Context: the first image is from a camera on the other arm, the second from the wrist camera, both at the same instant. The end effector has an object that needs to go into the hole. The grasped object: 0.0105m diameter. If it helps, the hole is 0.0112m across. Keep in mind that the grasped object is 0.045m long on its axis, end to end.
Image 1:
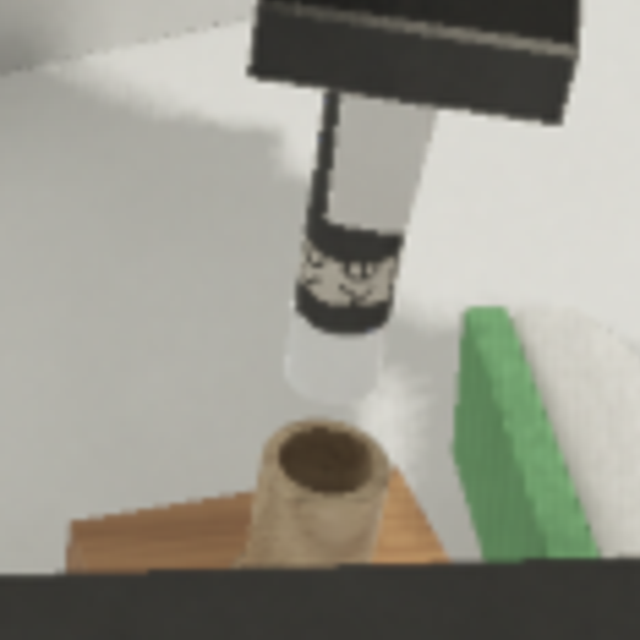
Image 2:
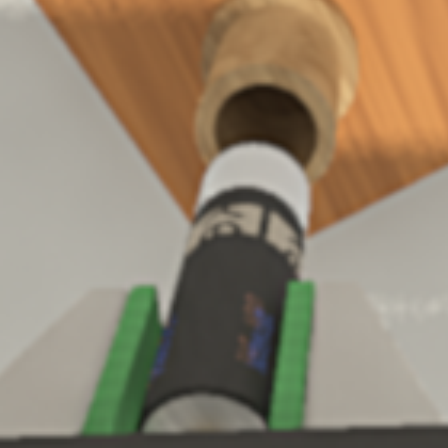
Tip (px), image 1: [331, 375]
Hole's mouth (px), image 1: [326, 460]
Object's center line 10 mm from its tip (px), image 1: [342, 304]
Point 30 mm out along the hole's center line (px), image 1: [366, 251]
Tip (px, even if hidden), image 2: [256, 193]
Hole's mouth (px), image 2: [265, 134]
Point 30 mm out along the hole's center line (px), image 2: [239, 260]
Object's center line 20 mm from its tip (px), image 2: [238, 289]
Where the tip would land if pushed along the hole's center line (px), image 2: [266, 146]
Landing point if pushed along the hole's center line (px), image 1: [315, 458]

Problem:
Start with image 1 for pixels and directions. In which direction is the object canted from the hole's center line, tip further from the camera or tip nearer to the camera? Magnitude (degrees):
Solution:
0°

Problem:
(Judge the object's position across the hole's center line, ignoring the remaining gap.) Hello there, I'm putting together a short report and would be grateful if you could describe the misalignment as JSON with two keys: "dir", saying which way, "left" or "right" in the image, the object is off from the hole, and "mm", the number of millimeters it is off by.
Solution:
{"dir": "left", "mm": 1.3}

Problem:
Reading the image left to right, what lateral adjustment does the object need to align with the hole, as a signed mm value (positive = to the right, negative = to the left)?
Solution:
+1.3 mm
